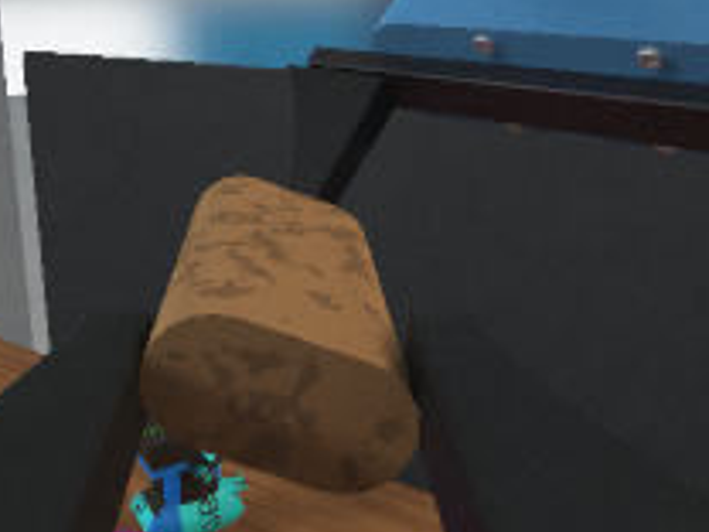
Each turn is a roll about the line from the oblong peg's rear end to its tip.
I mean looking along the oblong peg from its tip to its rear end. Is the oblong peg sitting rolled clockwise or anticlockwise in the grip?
anticlockwise
